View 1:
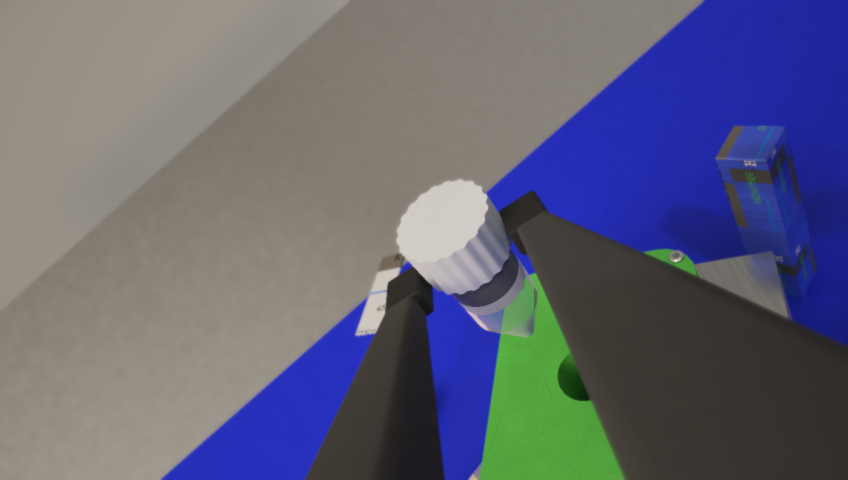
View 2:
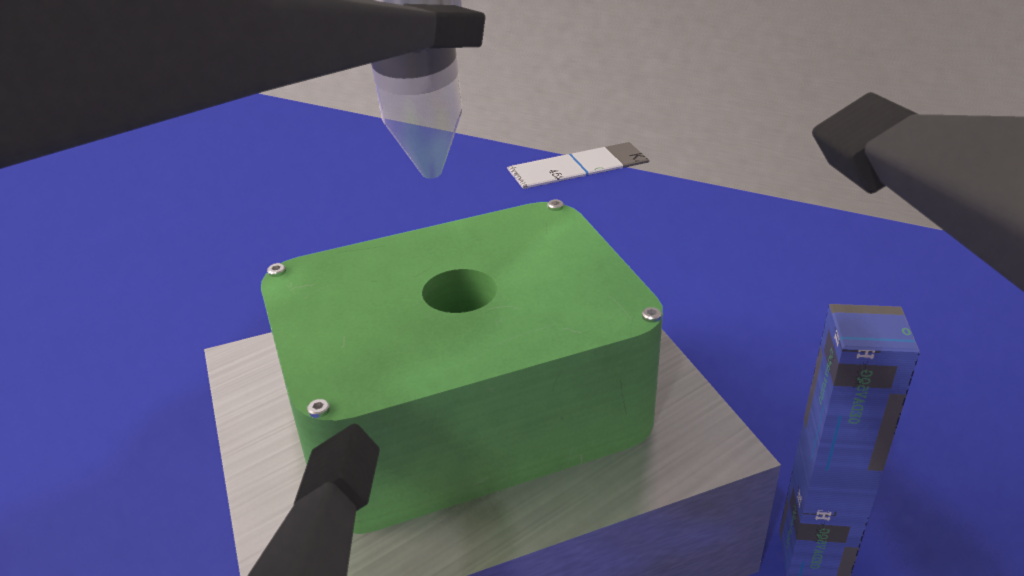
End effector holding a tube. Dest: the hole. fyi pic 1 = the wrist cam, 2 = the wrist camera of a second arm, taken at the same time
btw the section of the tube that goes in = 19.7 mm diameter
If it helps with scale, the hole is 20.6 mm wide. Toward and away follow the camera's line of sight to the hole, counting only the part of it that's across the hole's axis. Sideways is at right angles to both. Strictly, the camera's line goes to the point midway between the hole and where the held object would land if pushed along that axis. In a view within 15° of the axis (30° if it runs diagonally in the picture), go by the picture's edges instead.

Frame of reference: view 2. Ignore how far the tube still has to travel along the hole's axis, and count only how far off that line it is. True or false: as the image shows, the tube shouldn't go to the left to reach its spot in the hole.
True
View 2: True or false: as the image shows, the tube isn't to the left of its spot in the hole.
False
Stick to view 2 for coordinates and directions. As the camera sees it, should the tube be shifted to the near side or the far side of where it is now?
the near side
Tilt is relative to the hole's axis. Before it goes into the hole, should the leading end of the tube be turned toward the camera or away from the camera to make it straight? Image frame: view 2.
toward
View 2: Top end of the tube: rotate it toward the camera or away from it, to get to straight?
Away
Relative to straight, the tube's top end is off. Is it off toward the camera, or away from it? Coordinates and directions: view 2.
toward
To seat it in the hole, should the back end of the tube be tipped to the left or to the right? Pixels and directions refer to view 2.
right
